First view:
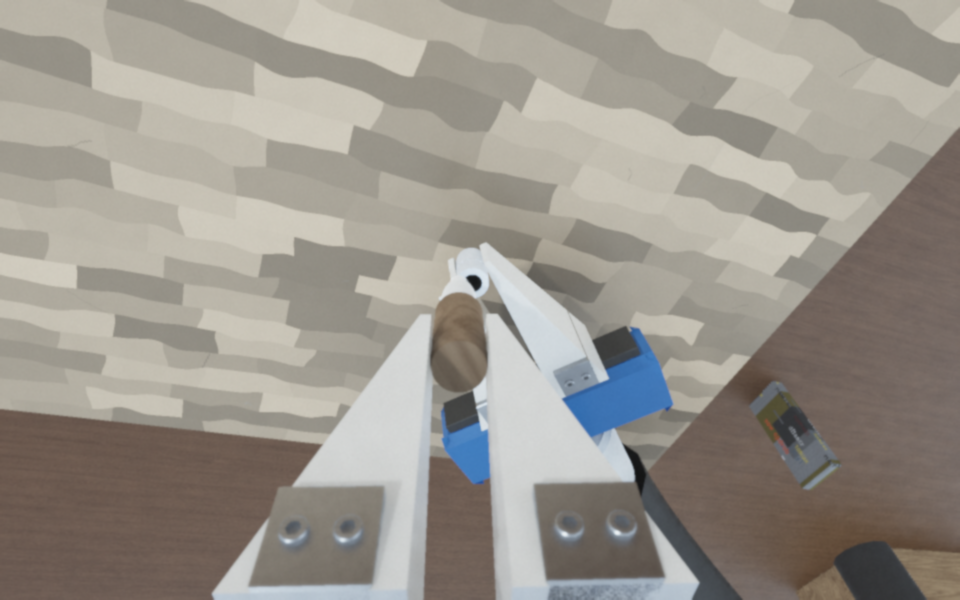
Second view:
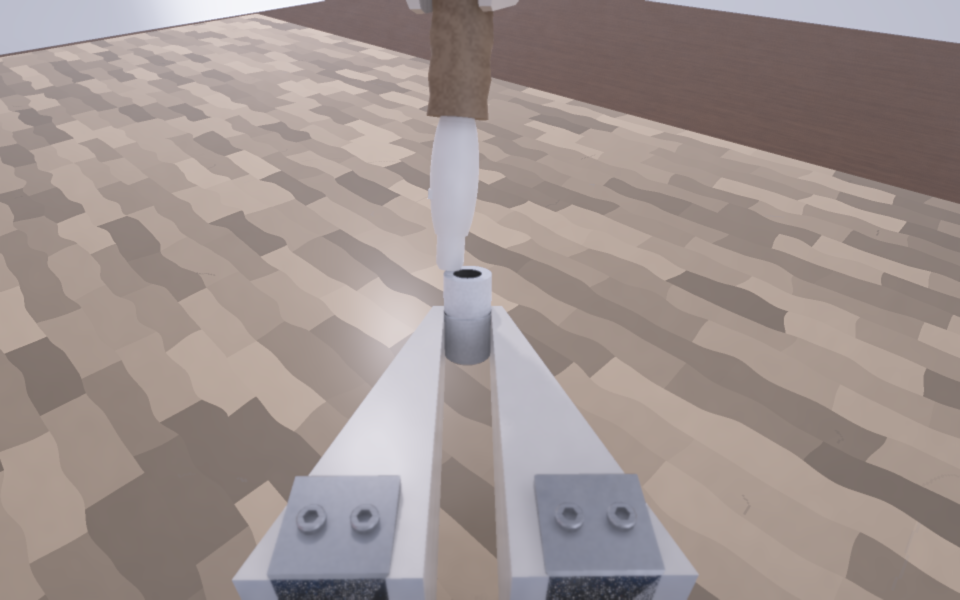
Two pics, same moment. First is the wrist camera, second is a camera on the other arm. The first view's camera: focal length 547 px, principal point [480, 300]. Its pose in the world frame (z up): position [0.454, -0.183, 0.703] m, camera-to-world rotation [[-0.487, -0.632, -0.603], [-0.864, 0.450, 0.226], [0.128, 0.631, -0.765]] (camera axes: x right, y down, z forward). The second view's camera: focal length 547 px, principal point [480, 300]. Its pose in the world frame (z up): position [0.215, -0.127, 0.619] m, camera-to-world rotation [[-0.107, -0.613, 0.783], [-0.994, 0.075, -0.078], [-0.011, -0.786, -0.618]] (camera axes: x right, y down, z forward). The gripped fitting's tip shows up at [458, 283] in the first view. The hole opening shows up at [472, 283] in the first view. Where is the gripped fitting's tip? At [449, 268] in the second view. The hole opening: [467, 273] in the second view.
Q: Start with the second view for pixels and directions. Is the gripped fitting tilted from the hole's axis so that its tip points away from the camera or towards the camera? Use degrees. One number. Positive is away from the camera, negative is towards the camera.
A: -7
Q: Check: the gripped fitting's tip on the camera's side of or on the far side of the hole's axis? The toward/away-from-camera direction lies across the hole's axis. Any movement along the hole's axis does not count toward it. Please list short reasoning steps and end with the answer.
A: The second view: tip at [449, 268], hole at [467, 273]
The first view: tip at [458, 283], hole at [472, 283]
Let g be the gap along the axis, d the offset away from the second view's camera, and s the offset to the right in the second view
s ≈ -4.7 mm
In the second view it looks 1.3 mm out along the axis: 0.94 g + 0.34 d + 0.01 s = 1.3
In the first view it looks -0.2 mm out along the axis: 0.39 g - 0.84 d - 0.37 s = -0.2
Solving: g = 0.5 mm, d = 2.5 mm
Answer: Far side
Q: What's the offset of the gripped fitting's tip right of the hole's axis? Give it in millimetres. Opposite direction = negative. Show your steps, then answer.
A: Tip at [449, 268], hole at [467, 273]
Gap along the axis ≈ 0.5 mm
Pushed straight in, it lands at [449, 270]
Its miss has a component of 18.0 px left
Scale that way ≈ 3.82 px/mm
Offset = 18.0 / 3.82 = 4.7 mm
Answer: -4.7
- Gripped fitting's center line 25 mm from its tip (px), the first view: [458, 302]
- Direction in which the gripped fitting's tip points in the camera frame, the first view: [-0.04, -0.29, 0.96]
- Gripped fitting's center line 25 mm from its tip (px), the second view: [454, 171]
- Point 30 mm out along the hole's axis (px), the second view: [467, 155]
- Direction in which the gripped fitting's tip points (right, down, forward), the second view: [-0.07, 0.96, 0.27]
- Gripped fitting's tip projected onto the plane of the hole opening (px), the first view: [458, 283]
